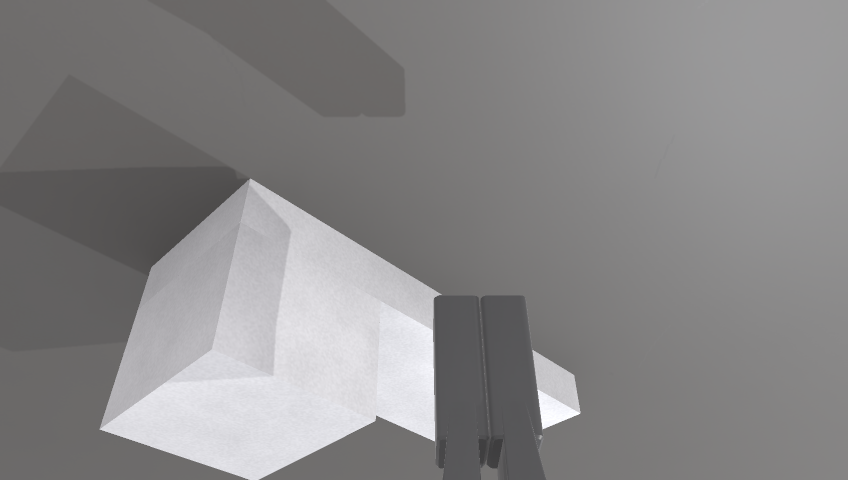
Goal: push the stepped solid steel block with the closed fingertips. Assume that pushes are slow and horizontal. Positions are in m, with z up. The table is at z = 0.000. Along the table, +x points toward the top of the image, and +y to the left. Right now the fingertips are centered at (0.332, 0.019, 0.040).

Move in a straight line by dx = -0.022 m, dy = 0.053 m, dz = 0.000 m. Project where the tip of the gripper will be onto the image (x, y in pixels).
(237, 371)

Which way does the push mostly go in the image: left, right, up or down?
left

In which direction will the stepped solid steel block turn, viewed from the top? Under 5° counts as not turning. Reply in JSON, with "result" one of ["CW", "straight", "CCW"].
{"result": "CCW"}

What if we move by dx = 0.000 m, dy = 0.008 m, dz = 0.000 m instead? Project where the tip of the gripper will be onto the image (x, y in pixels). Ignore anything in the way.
(439, 312)

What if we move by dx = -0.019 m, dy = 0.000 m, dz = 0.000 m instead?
(473, 363)

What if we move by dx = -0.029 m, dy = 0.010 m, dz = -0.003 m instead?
(428, 375)

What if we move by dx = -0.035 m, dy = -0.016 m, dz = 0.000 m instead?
(535, 397)

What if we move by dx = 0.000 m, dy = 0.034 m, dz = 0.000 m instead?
(309, 313)

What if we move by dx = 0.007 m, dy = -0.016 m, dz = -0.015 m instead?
(554, 234)

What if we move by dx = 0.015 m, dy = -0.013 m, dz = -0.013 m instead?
(545, 214)
